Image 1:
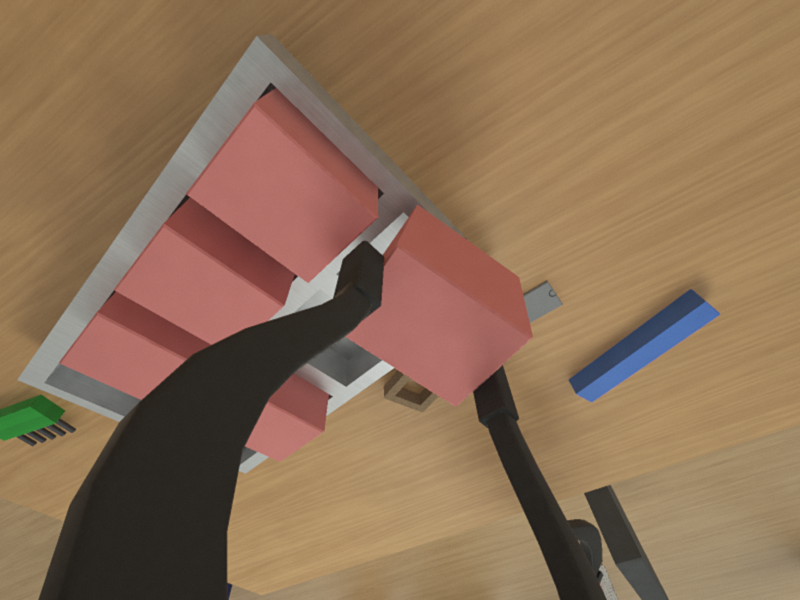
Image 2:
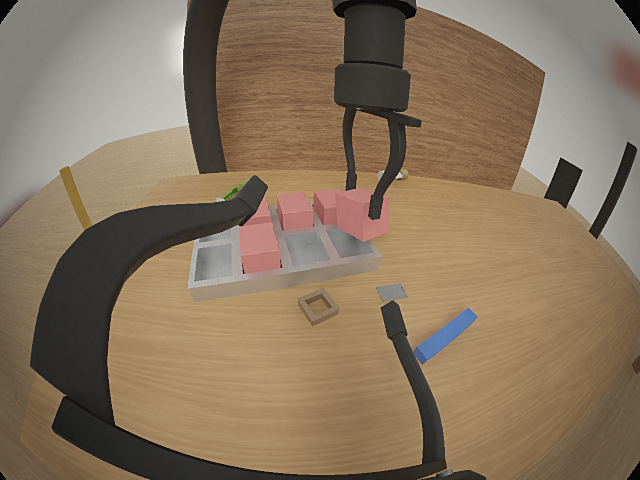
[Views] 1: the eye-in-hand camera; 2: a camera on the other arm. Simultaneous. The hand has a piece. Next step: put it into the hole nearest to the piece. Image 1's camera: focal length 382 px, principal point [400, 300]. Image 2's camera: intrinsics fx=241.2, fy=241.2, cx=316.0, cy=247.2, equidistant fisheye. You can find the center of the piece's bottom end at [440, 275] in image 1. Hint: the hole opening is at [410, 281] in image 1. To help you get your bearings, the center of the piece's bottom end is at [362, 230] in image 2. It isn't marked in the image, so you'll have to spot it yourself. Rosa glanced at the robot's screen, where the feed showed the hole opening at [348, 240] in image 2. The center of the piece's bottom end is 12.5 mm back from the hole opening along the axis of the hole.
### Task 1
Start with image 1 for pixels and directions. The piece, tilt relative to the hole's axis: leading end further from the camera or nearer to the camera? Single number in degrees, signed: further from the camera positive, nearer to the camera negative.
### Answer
10

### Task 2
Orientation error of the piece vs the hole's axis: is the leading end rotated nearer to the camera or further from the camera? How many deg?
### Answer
further, 10°

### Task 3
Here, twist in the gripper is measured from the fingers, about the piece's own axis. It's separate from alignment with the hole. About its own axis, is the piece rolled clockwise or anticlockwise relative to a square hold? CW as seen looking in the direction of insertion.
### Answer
anticlockwise

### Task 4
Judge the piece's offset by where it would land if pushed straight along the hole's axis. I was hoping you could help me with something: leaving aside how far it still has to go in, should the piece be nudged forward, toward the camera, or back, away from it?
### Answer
back

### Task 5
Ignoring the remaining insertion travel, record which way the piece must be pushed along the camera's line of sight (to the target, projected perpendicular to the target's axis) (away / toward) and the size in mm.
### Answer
Away, 8 mm

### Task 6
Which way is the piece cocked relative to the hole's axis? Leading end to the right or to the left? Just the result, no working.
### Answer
right

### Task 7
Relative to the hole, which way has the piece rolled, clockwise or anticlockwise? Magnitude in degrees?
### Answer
anticlockwise, 14°

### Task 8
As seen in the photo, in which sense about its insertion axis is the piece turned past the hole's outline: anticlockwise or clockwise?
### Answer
anticlockwise

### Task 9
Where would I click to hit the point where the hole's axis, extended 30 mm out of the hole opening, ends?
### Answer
[416, 325]

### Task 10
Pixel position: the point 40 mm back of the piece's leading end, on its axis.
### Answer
[430, 331]

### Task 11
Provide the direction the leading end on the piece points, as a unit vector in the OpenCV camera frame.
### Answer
[0.17, -0.47, 0.86]

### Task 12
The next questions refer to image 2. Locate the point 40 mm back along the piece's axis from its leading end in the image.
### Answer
[361, 196]

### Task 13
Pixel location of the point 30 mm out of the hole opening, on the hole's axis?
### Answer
[352, 218]

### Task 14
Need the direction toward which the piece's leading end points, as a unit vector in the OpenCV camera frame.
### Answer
[0.09, 0.88, 0.47]

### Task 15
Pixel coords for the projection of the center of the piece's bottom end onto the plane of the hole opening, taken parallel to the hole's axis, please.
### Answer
[360, 239]

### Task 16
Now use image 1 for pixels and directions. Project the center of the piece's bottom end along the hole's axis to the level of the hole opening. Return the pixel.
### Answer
[436, 259]
